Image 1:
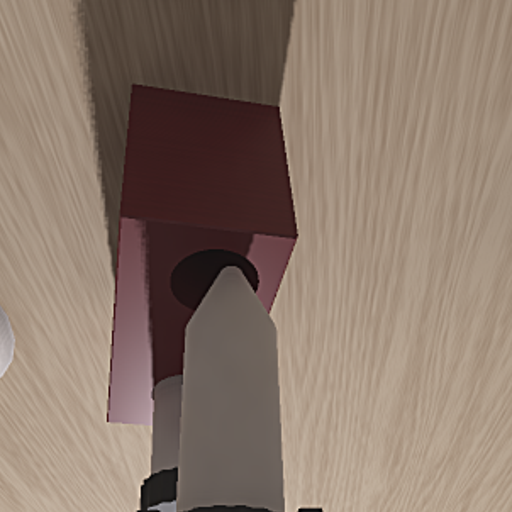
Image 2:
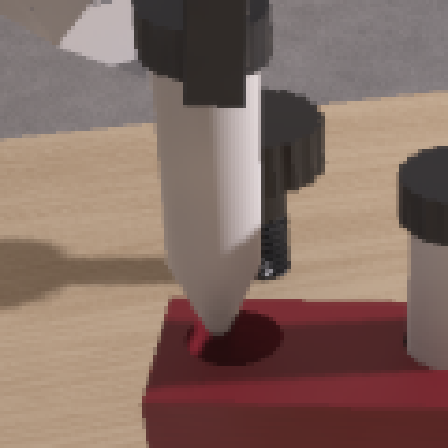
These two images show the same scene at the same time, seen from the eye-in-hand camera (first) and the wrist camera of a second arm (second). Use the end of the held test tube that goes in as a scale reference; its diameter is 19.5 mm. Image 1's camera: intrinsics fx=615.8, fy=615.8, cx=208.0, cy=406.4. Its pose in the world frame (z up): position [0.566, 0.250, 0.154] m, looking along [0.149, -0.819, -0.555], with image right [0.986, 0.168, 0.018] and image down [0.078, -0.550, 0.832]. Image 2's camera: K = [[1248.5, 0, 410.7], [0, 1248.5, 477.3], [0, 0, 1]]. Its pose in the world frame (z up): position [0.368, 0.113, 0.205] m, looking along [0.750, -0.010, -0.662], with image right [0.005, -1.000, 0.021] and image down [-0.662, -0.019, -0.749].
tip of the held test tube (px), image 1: [231, 273]
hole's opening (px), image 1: [214, 283]
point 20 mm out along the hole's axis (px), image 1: [216, 350]
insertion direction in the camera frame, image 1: [-0.02, -0.83, 0.55]
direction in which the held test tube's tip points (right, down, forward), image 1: [0.02, -0.85, 0.52]
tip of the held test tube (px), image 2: [217, 327]
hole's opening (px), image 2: [234, 337]
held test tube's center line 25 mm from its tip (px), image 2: [212, 226]
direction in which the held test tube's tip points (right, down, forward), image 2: [-0.07, 0.73, 0.68]
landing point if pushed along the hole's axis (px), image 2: [217, 328]
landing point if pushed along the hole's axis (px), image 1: [231, 272]
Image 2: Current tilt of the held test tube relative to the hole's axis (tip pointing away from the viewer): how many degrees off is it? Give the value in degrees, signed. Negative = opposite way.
2
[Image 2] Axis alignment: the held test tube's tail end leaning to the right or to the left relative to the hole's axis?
right
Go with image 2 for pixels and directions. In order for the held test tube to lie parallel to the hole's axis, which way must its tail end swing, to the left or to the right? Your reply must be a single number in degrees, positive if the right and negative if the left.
-2
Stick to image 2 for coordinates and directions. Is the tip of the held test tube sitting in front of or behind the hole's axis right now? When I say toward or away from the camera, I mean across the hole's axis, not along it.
behind
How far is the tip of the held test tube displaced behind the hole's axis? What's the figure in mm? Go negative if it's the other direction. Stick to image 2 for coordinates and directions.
3.8
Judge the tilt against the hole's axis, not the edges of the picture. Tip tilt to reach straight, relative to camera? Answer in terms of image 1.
2° away from the camera.
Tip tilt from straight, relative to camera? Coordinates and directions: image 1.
2° toward the camera.
